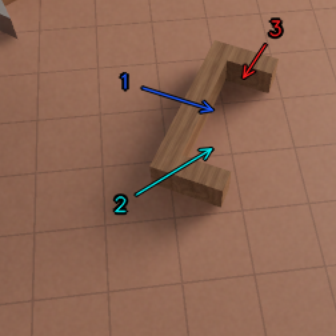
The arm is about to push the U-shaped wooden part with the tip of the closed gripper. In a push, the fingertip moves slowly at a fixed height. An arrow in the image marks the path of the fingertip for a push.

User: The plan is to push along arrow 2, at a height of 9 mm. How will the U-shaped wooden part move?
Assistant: It slides, and turns counterclockwise by about 15° (seen from above).
